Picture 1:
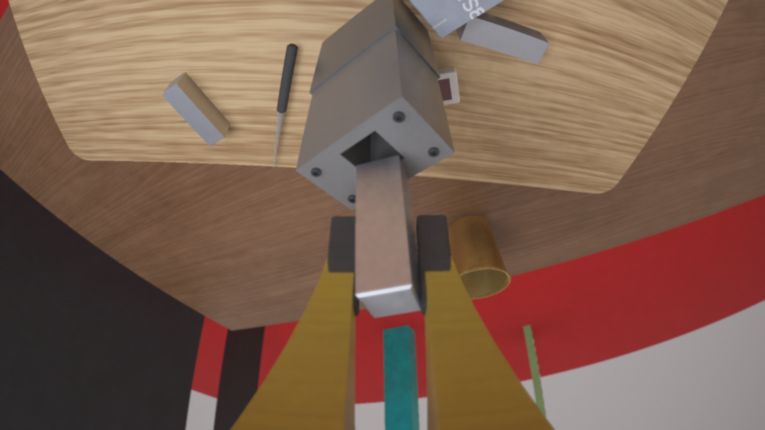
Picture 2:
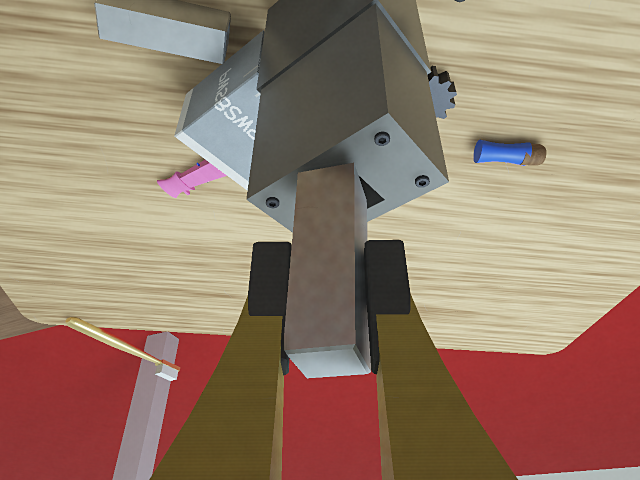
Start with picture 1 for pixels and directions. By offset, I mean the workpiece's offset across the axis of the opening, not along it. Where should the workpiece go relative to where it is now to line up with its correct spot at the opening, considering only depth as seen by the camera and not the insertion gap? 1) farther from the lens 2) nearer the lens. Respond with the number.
2
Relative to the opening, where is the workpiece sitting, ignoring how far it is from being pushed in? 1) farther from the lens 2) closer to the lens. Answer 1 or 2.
1
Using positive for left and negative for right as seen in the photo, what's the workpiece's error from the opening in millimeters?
-3.9 mm
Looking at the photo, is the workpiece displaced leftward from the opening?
No
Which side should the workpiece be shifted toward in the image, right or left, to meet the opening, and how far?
Left, 3.9 mm
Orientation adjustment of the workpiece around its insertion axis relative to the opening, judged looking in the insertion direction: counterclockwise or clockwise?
counterclockwise
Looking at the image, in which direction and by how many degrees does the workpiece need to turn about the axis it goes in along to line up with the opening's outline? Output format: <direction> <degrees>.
counterclockwise 23
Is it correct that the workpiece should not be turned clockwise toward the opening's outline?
Yes
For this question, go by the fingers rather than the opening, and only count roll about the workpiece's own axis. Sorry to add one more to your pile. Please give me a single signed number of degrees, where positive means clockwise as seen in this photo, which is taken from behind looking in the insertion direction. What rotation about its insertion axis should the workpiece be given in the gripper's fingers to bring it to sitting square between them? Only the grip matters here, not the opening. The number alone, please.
15
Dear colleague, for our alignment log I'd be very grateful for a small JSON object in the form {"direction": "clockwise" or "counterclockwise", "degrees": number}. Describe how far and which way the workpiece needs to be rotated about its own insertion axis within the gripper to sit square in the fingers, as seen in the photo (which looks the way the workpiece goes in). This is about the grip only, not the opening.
{"direction": "clockwise", "degrees": 15}
